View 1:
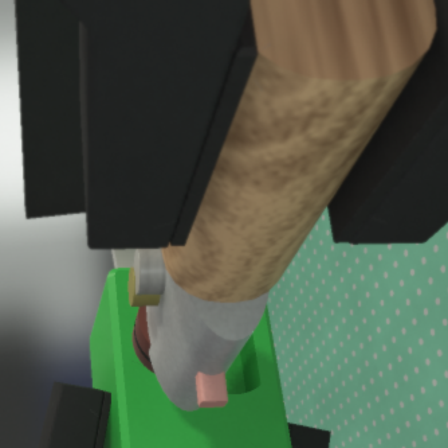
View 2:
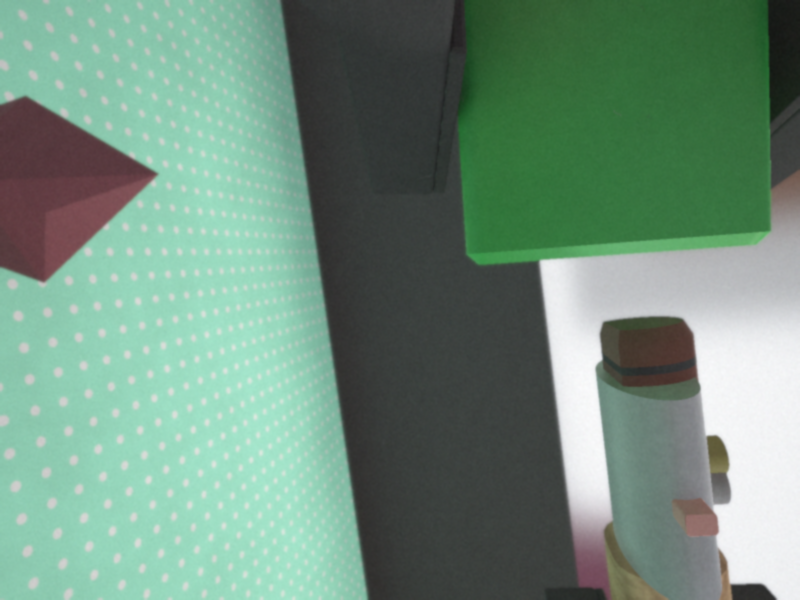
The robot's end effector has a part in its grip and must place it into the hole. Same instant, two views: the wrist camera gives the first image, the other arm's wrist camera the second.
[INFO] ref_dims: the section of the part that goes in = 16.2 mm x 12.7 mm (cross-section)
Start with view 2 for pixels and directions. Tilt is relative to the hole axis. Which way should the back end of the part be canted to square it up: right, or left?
It should be canted left.
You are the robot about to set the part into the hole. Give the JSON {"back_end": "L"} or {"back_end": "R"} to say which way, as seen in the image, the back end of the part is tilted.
{"back_end": "R"}
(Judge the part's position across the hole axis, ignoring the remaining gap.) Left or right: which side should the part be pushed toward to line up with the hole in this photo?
left
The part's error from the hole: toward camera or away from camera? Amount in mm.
Toward camera, 1 mm.
